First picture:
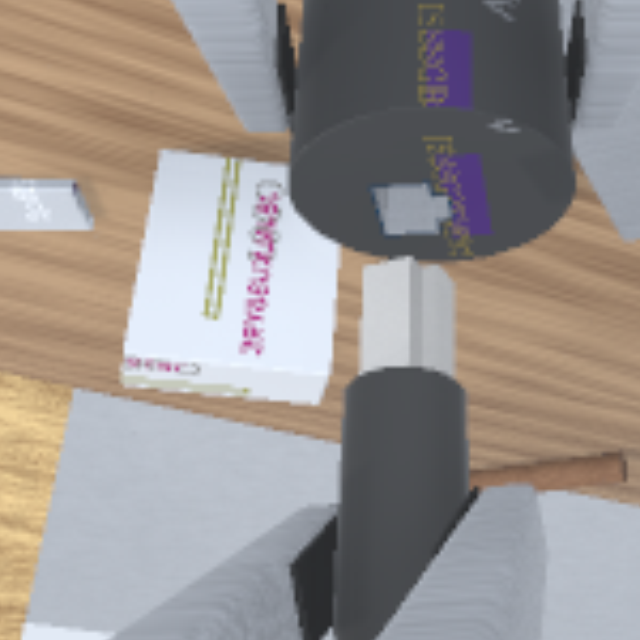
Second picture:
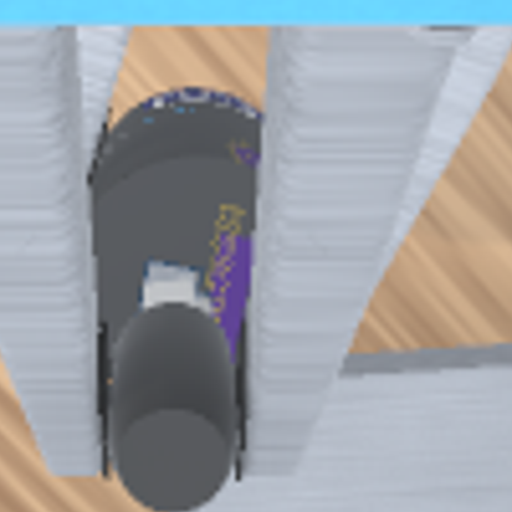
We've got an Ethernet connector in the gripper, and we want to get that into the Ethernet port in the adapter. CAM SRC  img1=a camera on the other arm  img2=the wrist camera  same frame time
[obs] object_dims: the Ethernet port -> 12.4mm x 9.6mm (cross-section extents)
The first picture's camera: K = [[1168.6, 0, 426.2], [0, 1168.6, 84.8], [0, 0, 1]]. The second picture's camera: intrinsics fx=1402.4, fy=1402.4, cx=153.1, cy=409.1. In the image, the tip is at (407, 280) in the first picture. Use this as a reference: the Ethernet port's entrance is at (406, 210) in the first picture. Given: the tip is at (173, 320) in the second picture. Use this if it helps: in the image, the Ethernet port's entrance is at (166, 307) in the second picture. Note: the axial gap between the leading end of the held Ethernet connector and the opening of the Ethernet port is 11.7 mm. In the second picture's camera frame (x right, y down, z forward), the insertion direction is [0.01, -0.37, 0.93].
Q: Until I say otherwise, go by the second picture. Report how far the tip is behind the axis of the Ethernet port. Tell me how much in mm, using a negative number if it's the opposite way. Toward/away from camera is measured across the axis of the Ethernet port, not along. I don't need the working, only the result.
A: -1.8

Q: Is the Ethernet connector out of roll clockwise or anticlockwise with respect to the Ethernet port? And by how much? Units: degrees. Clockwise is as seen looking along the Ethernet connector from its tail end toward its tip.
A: Anticlockwise, 18°

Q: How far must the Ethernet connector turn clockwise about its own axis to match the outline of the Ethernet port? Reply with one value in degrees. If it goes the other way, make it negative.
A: 18

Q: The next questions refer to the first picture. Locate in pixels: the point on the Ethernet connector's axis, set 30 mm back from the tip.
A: (403, 516)

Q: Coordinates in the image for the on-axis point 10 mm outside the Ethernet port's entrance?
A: (405, 275)

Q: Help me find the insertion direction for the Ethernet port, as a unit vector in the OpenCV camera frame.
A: [0.00, -0.79, 0.61]

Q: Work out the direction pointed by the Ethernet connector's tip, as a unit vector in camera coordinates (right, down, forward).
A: [0.00, -0.79, 0.61]

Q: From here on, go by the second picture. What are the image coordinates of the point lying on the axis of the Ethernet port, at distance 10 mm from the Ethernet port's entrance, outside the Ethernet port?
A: (166, 329)

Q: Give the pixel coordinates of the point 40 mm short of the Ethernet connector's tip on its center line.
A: (172, 432)

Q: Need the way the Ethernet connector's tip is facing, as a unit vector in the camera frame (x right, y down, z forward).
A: [0.01, -0.37, 0.93]

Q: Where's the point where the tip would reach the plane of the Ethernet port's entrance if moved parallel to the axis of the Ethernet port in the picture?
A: (173, 295)

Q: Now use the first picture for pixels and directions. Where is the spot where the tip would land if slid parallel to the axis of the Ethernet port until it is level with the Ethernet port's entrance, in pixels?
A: (408, 202)

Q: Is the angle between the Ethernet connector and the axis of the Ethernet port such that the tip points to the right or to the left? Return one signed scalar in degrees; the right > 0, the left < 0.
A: 0
